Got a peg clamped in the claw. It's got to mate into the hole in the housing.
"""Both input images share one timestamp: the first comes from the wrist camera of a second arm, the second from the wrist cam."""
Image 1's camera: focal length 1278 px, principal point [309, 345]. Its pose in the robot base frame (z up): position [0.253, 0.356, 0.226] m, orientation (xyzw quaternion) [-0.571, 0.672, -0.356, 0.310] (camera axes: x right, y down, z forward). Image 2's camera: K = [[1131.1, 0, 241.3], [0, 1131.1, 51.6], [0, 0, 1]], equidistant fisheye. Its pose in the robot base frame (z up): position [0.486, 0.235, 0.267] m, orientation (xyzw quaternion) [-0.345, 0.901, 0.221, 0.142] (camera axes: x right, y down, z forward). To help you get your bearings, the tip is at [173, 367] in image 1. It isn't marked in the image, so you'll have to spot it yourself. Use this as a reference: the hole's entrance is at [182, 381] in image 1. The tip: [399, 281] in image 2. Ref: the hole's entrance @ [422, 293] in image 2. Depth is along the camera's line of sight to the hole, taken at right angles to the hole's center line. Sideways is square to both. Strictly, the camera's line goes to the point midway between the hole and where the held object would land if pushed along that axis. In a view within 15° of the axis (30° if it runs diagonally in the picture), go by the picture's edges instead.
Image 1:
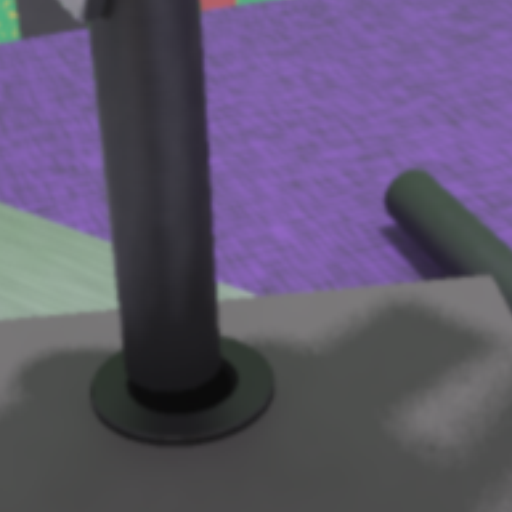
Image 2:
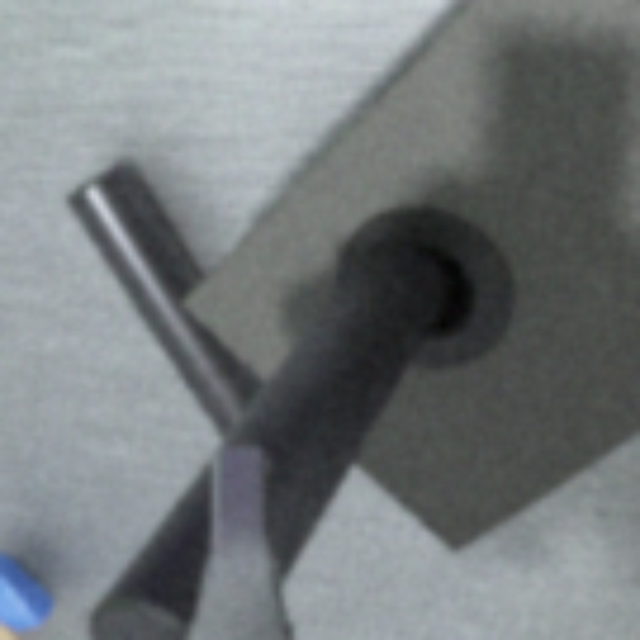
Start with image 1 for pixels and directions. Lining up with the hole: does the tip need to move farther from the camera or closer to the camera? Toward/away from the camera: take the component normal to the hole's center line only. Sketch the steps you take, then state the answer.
Image 1: tip at [173, 367], hole at [182, 381]
Image 2: tip at [399, 281], hole at [422, 293]
Let g be the gap along the axis, d the offset away from image 1's camera, and s the offset to the right in image 1
s ≈ -1.5 mm
In image 1 it looks 2.8 mm out along the axis: 0.82 g + 0.57 d = 2.8
In image 2 it looks -4.9 mm across the axis (right is positive): -0.95 d + 0.31 s = -4.9
Solving: g = 0.2 mm, d = 4.7 mm
Final answer: closer
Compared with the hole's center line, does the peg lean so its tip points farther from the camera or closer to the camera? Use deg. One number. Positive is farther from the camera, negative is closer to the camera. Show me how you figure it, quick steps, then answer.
If it were straight, the peg would be seen about 56° from end-on
It's seen about 56° from end-on
Its rear end leans 56 - 56 = 0°
Final answer: 0
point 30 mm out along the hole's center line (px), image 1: [171, 241]
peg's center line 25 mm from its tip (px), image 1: [164, 252]
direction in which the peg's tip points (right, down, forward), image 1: [0.01, 0.83, 0.55]
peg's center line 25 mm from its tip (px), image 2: [356, 349]
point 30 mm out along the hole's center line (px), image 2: [372, 378]
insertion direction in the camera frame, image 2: [0.41, -0.30, 0.86]
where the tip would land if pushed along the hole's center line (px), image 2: [399, 280]
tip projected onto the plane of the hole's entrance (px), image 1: [173, 367]
